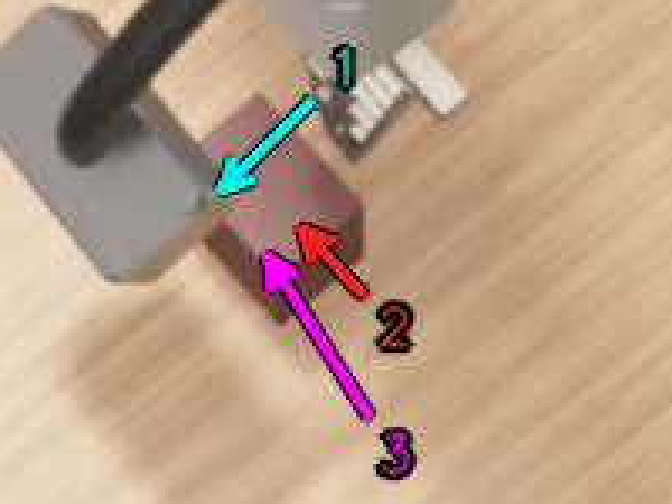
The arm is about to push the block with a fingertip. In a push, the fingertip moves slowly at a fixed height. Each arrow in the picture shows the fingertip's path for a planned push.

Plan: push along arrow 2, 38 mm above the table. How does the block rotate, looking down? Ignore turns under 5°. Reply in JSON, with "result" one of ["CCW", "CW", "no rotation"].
{"result": "no rotation"}
